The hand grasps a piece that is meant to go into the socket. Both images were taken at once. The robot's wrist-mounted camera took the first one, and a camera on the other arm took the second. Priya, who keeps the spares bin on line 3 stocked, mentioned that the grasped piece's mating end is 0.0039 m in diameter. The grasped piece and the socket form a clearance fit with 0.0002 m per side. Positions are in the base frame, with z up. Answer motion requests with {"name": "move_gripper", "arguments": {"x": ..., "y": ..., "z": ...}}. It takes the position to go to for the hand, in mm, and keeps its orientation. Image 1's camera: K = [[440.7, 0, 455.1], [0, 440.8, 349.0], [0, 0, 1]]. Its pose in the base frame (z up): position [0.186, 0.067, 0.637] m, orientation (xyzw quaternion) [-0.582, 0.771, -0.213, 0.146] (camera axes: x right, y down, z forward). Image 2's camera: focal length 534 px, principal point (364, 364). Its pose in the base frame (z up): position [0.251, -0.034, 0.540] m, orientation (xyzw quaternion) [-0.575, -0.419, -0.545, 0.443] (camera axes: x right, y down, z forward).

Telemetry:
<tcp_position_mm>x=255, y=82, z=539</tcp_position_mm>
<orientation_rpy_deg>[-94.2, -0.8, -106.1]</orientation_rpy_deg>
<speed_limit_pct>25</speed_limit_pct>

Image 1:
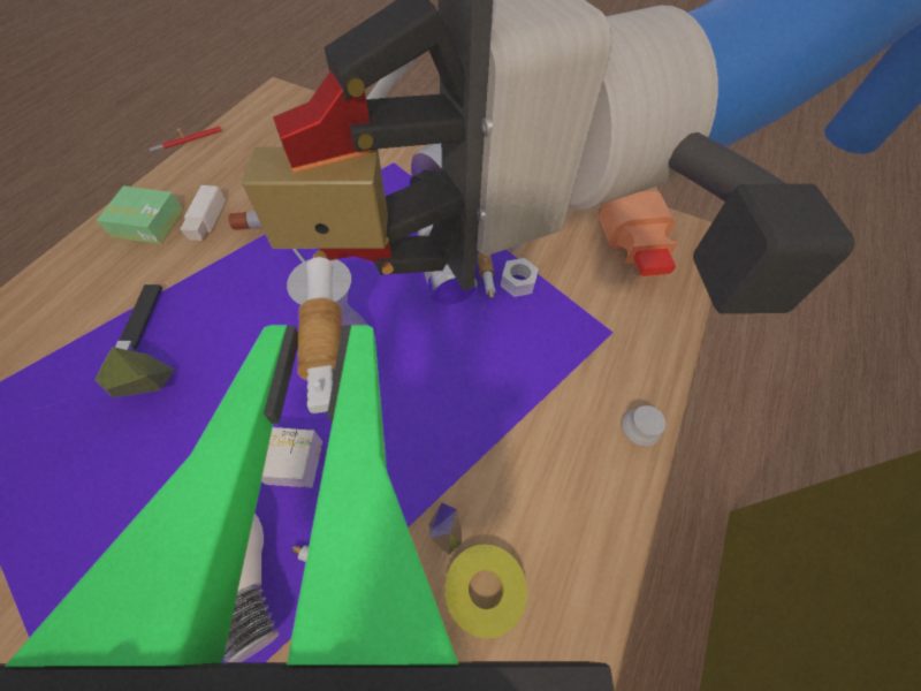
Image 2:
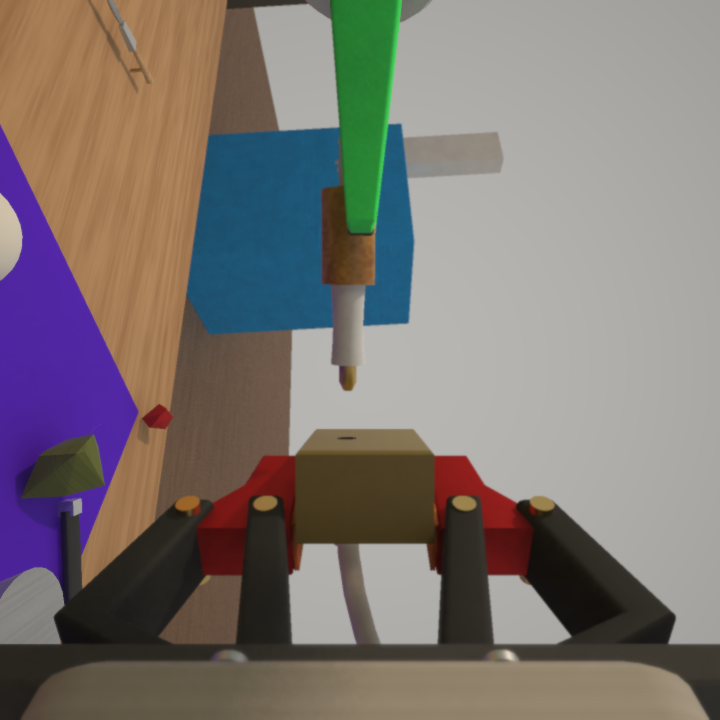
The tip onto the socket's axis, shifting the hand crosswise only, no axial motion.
{"name": "move_gripper", "arguments": {"x": 255, "y": 83, "z": 539}}

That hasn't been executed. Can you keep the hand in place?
{"name": "move_gripper", "arguments": {"x": 255, "y": 82, "z": 539}}
